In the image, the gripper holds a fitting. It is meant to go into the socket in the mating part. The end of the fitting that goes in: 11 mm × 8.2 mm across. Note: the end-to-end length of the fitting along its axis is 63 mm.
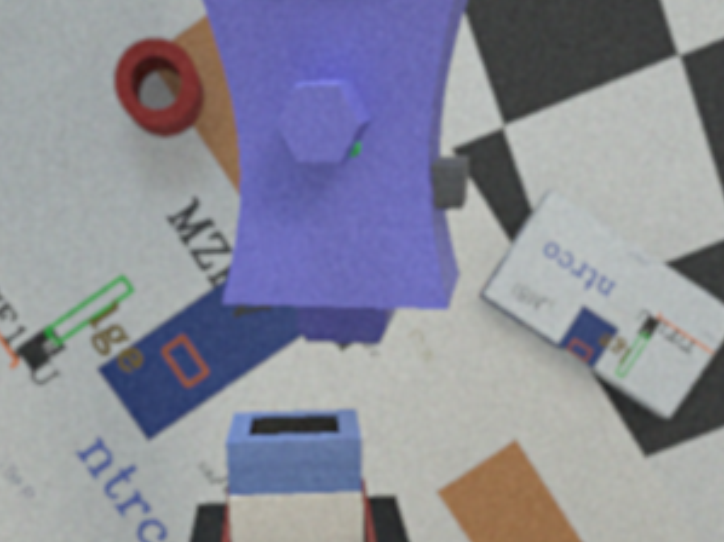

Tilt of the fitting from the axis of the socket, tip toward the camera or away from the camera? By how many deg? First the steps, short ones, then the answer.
If it were straight, the fitting would be seen about 79° from end-on
It's seen about 73° from end-on
Its rear end leans 79 - 73 = 6° toward the camera, so its tip points away from the camera
Final answer: away, 6°

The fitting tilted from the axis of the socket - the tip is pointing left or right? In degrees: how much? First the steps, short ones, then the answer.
Tip at (347, 335)
30 mm back along its center line: (343, 74)
If it were straight, that would be at (343, 75)
The difference has a component of 1.0 px left
At about 8.85 px/mm, that's 1.0 / 8.85 = 0.1 mm
Its rear end leans asin(0.1 / 30) = 0° that way
Final answer: 0°

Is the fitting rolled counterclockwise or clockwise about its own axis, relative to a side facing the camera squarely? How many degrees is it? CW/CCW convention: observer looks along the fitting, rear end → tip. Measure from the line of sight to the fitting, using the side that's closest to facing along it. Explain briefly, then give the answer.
Across its tip, its midline runs from (312, 334) to (383, 336)
Square to the camera, that would run from (311, 336) to (383, 334)
So it's rolled about 11° clockwise
Final answer: clockwise, 11°

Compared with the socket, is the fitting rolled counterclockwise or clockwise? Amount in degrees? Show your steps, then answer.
Across its tip, its midline runs from (312, 334) to (383, 336)
Matched to the socket, that would run from (311, 336) to (383, 334)
So it's rolled about 13° clockwise
Final answer: clockwise, 13°
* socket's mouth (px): (294, 424)
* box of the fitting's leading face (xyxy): [305, 326, 387, 344]
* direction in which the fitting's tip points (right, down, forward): [0.03, 0.90, 0.43]
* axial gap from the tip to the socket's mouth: 11.4 mm
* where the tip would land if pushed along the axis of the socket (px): (348, 422)
